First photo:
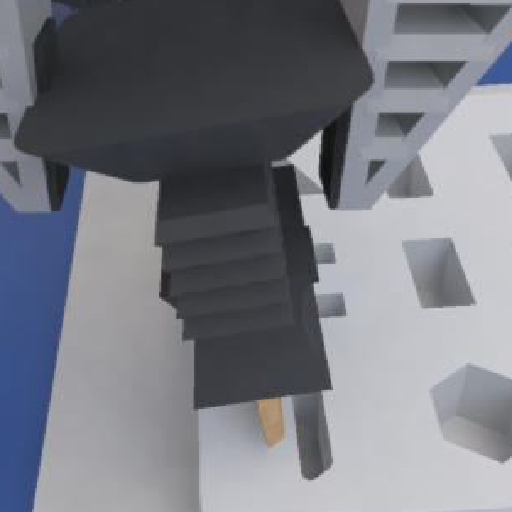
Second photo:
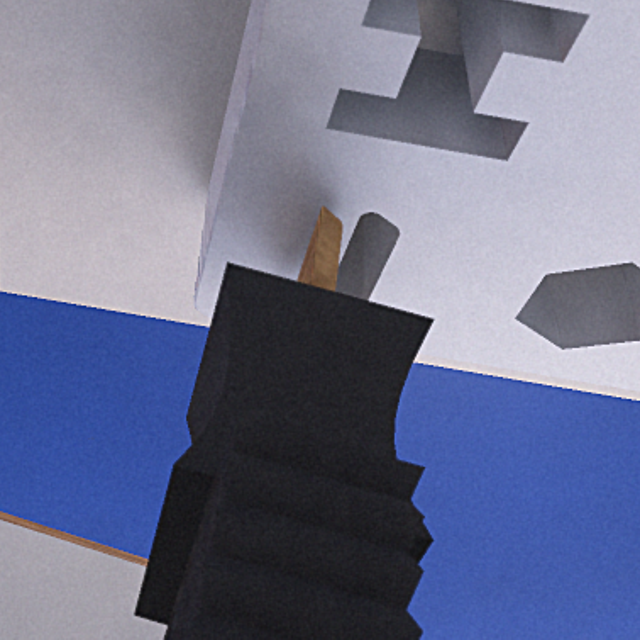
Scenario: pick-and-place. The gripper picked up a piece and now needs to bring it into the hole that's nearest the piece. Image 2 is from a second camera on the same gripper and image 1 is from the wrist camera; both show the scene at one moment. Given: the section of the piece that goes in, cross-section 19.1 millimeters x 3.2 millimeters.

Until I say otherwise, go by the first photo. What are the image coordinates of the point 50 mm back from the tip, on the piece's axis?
(221, 175)
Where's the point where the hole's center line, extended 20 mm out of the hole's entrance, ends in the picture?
(313, 352)
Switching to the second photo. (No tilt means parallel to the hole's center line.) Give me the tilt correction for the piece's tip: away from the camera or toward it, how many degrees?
Toward the camera, 8.4°
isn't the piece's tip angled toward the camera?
no
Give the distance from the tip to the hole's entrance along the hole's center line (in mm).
2 mm
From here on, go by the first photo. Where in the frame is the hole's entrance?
(310, 421)
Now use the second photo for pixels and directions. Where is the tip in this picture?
(315, 261)
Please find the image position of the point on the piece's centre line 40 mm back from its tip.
(268, 571)
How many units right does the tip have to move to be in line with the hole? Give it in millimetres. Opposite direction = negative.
6
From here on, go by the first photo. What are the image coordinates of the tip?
(272, 403)
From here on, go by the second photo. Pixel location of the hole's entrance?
(361, 267)
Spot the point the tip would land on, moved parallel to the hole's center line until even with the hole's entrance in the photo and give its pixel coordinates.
(316, 246)
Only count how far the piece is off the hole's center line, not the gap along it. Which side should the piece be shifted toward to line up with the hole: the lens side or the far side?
the far side
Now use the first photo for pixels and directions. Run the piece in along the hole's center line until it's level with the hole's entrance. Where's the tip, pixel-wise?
(272, 411)
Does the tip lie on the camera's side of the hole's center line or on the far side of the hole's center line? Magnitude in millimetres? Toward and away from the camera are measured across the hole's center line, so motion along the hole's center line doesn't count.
Far side, 2 mm
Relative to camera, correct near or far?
Near
